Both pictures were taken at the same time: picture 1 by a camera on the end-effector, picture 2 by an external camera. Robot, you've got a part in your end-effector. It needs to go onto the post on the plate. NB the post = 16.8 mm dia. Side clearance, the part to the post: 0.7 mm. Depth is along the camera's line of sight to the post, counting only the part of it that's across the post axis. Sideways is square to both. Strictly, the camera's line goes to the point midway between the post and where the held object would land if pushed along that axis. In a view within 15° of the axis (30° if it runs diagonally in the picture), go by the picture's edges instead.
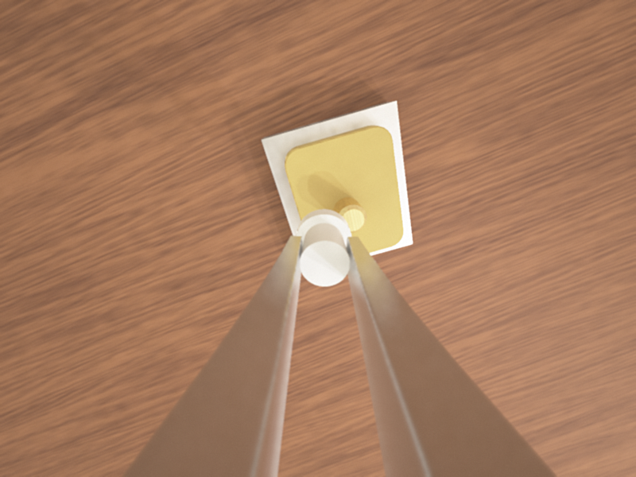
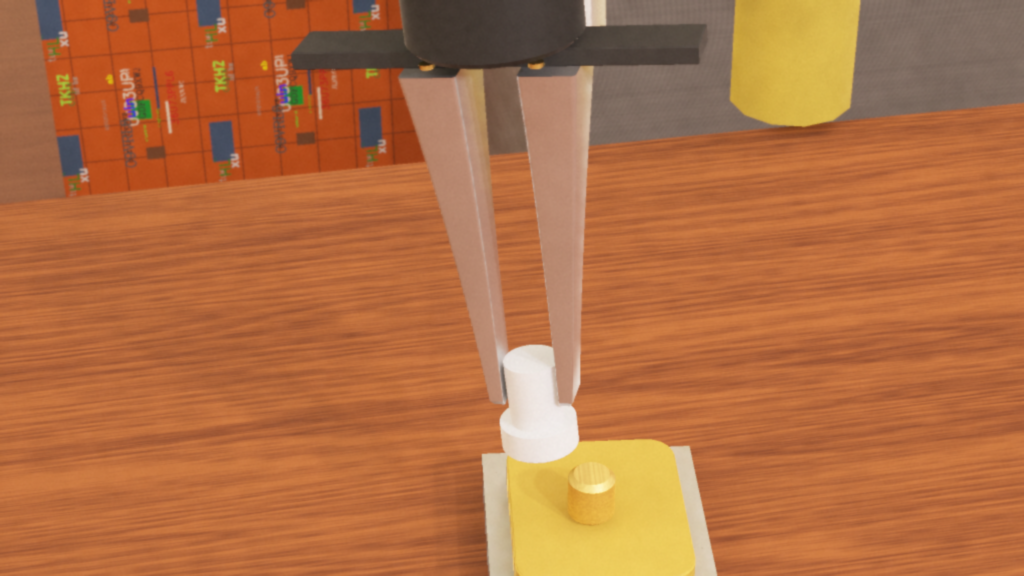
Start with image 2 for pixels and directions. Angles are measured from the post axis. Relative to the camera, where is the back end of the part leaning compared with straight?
Away from the camera
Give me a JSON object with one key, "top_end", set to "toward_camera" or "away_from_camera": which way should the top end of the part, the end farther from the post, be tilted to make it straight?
{"top_end": "toward_camera"}
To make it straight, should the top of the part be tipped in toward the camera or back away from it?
It should be tipped 5.5 degrees in toward the camera.
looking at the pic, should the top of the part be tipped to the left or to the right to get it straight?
right
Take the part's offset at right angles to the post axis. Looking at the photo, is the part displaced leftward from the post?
Yes
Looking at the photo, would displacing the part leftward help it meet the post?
No
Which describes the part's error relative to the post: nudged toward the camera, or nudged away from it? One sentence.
It's nudged away from the camera.
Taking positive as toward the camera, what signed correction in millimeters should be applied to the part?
+1 mm
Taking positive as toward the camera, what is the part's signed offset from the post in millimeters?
-1 mm
